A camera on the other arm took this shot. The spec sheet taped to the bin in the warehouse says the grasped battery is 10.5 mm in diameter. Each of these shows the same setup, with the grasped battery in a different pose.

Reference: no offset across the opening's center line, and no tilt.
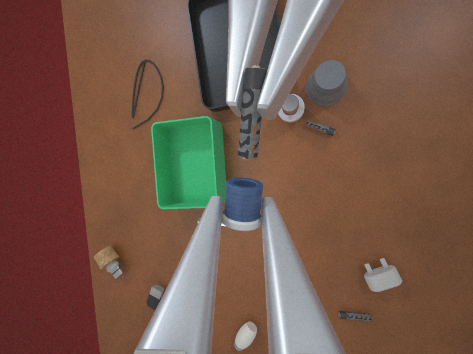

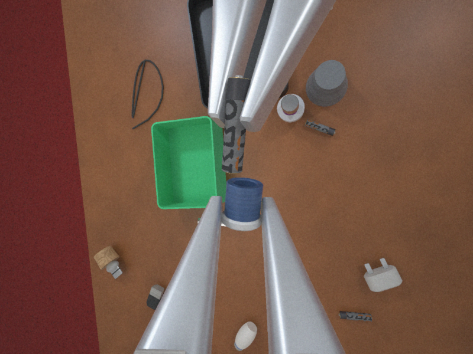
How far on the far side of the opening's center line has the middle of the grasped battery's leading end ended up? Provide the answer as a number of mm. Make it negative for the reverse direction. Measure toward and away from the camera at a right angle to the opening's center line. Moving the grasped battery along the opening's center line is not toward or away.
-8.7
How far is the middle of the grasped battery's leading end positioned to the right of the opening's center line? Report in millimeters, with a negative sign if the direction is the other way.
-7.5
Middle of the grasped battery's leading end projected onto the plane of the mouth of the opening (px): [230, 186]
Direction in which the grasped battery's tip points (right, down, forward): [-0.08, 0.96, 0.28]

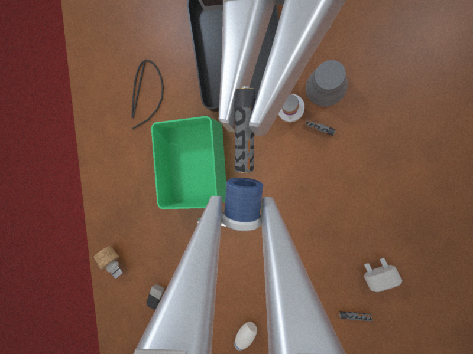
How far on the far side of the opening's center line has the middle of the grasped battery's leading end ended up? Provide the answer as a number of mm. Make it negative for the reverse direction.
5.0
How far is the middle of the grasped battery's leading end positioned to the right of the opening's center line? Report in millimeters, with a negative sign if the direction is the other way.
-1.1
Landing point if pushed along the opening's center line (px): [243, 179]
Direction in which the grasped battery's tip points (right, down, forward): [-0.01, 0.97, 0.25]

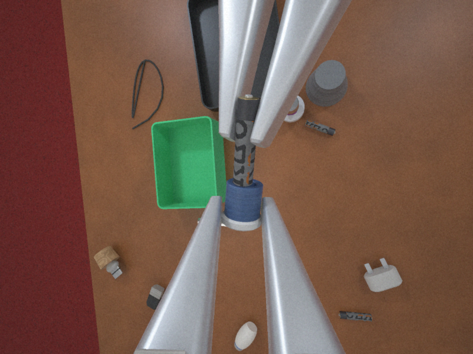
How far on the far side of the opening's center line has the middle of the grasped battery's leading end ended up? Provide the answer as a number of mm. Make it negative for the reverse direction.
-3.1
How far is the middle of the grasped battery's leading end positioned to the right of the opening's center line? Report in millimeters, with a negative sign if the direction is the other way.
-1.2
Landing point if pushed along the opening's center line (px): [242, 184]
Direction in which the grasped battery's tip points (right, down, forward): [-0.05, 0.90, 0.43]

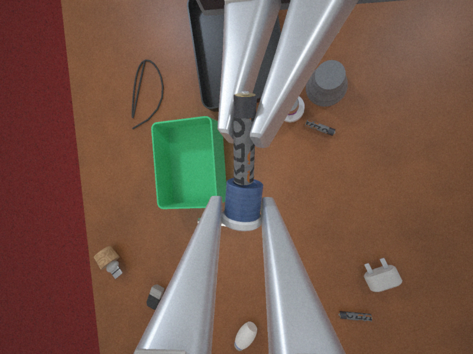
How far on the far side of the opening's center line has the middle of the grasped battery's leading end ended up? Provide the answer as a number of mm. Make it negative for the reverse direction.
-5.0
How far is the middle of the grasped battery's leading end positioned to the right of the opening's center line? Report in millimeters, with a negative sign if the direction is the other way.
-0.8
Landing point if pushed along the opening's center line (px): [243, 185]
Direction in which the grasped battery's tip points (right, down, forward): [0.00, 0.89, 0.46]

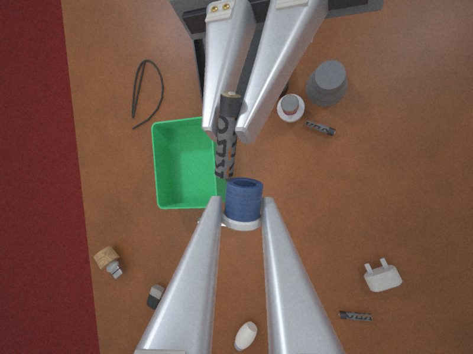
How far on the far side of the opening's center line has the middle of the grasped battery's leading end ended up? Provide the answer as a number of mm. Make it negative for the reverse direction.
4.8
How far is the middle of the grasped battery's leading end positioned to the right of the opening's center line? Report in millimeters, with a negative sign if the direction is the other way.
-12.2
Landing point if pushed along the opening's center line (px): [223, 178]
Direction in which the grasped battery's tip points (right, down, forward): [-0.11, 0.88, 0.47]

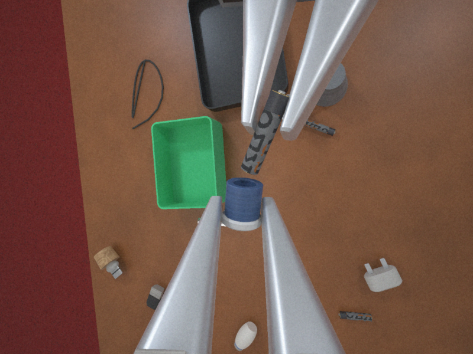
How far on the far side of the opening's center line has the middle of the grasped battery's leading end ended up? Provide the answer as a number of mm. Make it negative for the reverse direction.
5.0
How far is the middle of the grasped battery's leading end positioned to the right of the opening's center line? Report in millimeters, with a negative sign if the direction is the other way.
1.7
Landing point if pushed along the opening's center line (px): [248, 180]
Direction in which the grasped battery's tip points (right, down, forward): [-0.34, 0.86, 0.38]

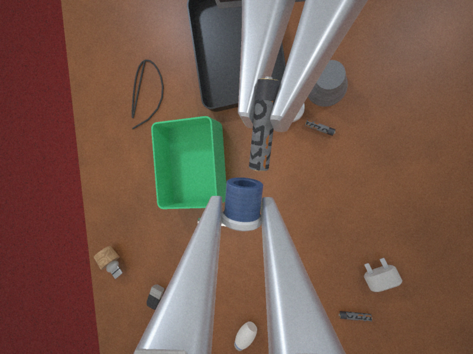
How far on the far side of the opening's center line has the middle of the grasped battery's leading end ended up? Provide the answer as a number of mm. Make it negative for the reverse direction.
-3.0
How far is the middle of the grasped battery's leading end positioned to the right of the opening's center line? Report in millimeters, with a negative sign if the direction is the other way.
6.5
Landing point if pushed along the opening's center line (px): [256, 185]
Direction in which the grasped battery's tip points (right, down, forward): [-0.08, 0.96, 0.28]
